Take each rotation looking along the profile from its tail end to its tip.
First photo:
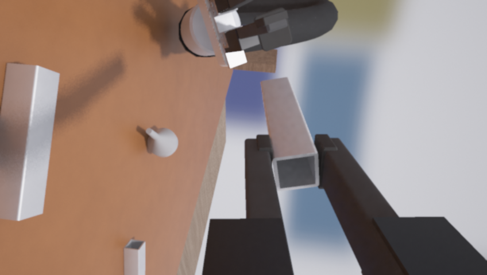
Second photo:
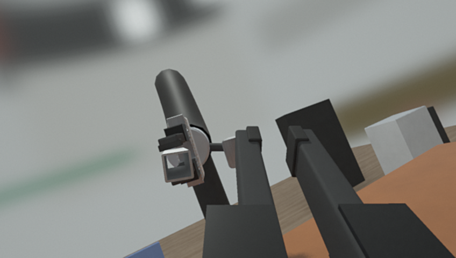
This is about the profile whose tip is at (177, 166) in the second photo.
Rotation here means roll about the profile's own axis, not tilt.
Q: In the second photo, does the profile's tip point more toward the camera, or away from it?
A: toward
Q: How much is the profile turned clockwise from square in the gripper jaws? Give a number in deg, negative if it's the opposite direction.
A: -9
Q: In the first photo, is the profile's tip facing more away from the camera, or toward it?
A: away
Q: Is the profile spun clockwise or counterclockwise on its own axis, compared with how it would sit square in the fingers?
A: counterclockwise
